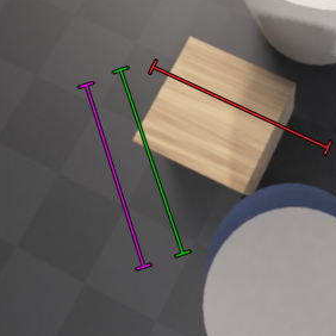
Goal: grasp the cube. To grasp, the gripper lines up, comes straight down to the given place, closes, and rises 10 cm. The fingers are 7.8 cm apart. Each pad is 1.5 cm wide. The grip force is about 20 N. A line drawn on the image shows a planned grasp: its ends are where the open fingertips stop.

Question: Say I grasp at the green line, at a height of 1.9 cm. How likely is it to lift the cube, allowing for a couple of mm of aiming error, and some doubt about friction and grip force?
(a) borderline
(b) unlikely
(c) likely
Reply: b
